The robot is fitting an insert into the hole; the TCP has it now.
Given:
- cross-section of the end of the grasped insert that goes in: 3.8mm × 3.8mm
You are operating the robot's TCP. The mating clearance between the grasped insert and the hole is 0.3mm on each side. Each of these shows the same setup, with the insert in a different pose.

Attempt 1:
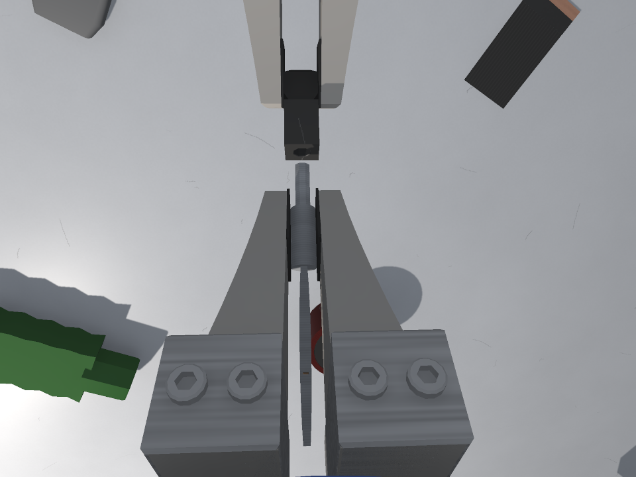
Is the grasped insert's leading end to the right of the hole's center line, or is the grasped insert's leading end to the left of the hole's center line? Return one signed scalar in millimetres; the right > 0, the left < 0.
0.0

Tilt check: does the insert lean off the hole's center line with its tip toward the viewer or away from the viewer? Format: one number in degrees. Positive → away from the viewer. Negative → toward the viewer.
0

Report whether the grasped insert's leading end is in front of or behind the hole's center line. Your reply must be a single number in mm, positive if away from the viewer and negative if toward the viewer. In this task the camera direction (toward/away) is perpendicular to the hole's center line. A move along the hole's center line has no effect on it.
0.0

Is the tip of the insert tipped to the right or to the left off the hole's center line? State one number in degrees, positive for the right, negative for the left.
0

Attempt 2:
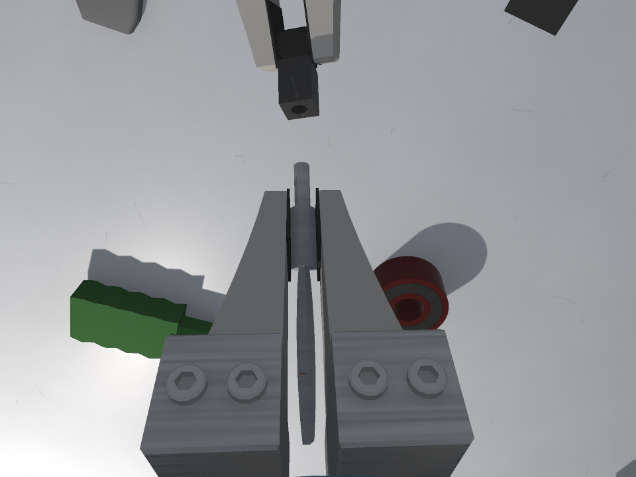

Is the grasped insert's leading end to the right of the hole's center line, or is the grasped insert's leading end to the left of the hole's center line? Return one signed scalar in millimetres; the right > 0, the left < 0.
0.1

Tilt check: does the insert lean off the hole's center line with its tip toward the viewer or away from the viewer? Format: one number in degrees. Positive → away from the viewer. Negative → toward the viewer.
0

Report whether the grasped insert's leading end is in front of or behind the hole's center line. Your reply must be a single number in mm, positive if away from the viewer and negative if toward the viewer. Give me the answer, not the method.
-0.1

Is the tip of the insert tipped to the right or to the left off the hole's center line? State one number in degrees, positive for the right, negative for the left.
0
